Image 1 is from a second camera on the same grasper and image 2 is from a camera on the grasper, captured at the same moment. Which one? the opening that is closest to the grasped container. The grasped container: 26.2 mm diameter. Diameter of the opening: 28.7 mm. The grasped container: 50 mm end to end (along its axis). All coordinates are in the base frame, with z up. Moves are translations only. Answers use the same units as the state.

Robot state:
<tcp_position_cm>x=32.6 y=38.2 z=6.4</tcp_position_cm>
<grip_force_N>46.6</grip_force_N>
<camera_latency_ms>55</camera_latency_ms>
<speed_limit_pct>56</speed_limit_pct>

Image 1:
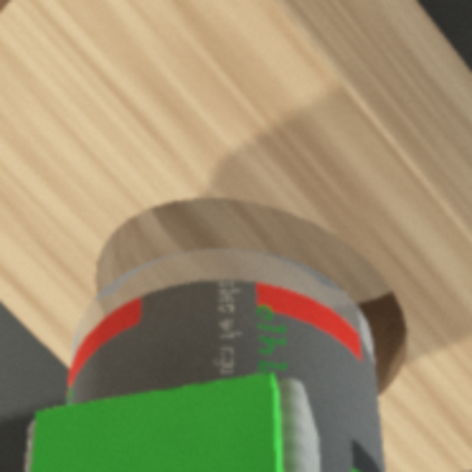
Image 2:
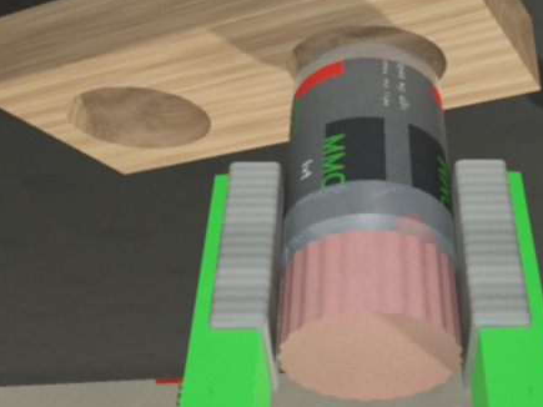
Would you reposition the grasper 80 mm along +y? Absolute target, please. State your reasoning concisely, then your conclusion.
Now at x=32.6 y=38.2 z=6.4
Move by x=0.0 y=8.0 z=0.0
x: 32.6 + 0.0 = 32.6
y: 38.2 + 8.0 = 46.2
z: 6.4 + 0.0 = 6.4
Final answer: x=32.6 y=46.2 z=6.4

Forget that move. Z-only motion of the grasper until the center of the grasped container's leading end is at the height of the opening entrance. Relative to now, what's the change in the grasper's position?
x=0.0 y=0.0 z=-0.3

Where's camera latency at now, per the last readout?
55 ms
